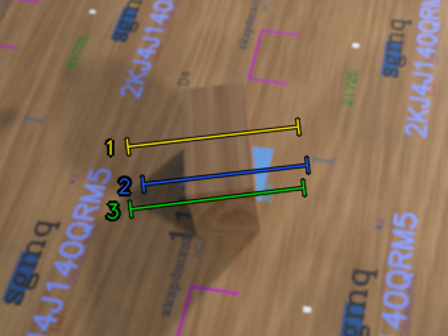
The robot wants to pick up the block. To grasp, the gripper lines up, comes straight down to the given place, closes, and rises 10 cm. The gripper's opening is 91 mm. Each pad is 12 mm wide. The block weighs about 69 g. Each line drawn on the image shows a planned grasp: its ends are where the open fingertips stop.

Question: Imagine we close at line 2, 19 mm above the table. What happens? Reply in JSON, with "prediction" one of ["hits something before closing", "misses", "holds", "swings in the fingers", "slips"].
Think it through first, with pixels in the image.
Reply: Open fingertips: (143, 184) and (307, 165)
Way in: clear.
The fingers overlap it by 33 mm from their tips.
Width at the pads: 33 mm
Once gripped, the pads press on it head-on.
Weight: about 69 g
Center of mass: (221, 160), 5 mm horizontally from the middle of where it's gripped
The pads can hold that.
Answer: {"prediction": "holds"}
